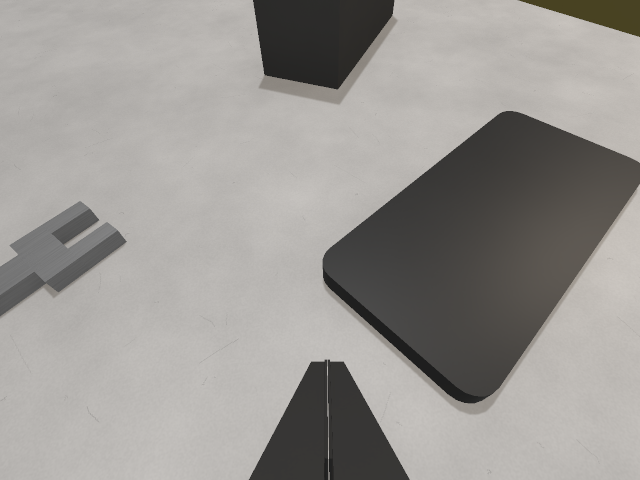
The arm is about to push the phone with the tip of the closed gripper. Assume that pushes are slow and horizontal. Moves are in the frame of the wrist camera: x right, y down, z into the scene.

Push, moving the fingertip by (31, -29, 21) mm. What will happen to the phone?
It slides along with almost no turn.
